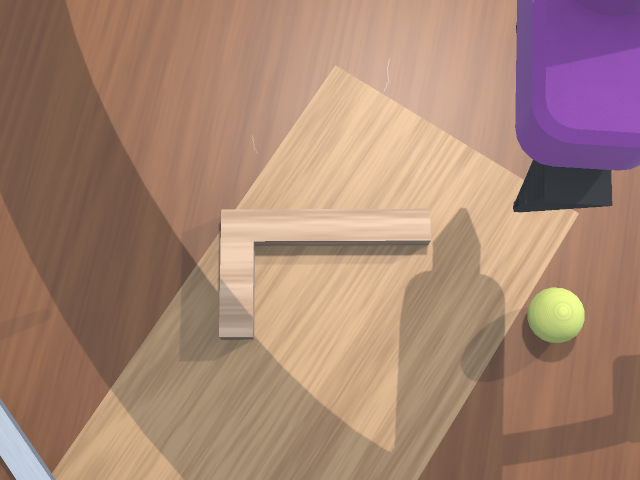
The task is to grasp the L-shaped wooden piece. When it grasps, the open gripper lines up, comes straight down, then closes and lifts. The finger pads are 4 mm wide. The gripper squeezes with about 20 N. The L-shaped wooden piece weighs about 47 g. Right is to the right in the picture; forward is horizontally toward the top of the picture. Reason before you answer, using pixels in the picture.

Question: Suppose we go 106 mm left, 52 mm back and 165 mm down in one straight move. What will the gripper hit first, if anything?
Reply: Path of the gripper's tip: [518, 116] to [323, 266]
Height above the table: 158 mm to -7 mm
After 195 mm, a finger hits the table at [327, 333].
Answer: The table
